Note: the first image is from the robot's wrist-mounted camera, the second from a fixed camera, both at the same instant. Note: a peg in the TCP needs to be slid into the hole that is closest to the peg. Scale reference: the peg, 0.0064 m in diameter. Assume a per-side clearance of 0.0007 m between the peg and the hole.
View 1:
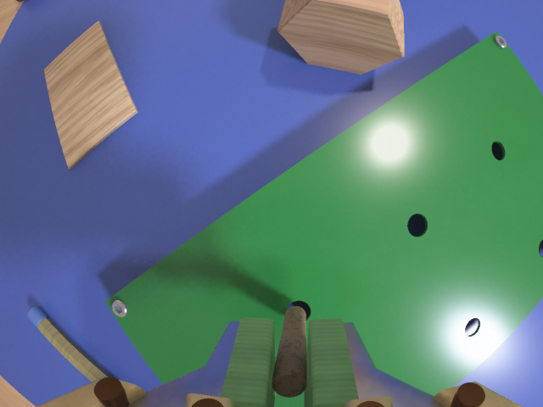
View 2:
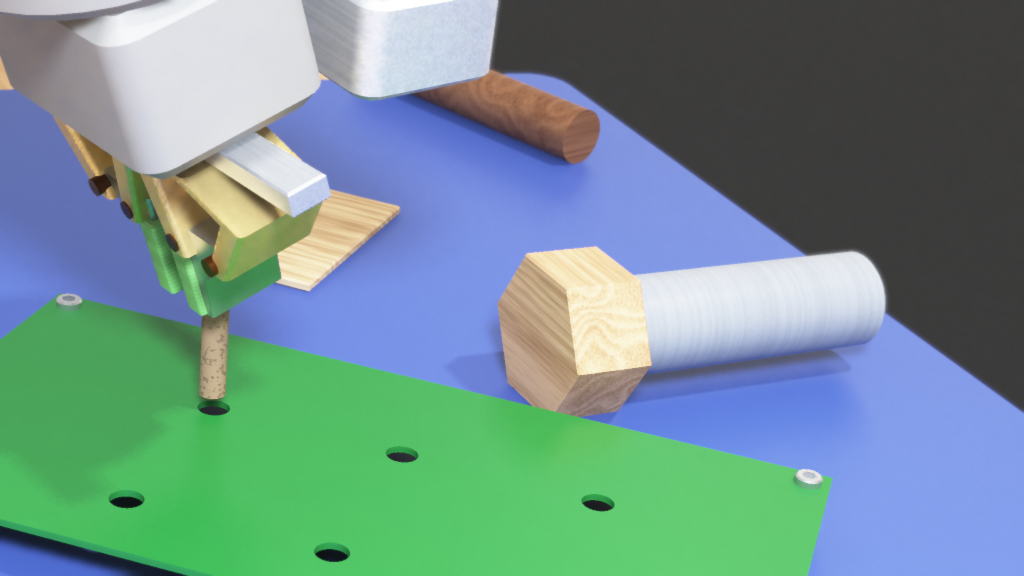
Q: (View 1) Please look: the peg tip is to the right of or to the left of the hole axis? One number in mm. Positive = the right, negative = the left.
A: -1.1

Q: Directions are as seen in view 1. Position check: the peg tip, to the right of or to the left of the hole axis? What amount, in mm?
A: 1.1 mm left

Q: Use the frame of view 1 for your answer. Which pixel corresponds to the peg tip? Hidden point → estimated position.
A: (295, 314)

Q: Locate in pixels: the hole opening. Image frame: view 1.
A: (298, 312)

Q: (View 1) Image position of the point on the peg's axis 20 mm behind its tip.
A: (293, 341)

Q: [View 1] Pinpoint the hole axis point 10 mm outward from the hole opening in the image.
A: (299, 322)

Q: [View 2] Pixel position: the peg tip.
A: (212, 395)

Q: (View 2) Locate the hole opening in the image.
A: (213, 407)

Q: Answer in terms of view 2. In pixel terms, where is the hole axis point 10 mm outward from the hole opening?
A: (216, 371)

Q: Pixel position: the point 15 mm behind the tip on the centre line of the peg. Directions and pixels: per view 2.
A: (214, 339)

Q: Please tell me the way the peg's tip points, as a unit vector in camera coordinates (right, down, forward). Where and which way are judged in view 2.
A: [-0.10, 0.92, 0.38]

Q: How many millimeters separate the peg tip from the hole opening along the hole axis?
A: 2.8 mm

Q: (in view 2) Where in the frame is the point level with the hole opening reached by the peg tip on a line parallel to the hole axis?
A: (211, 405)

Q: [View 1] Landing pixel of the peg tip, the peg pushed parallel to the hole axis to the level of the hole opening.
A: (295, 312)
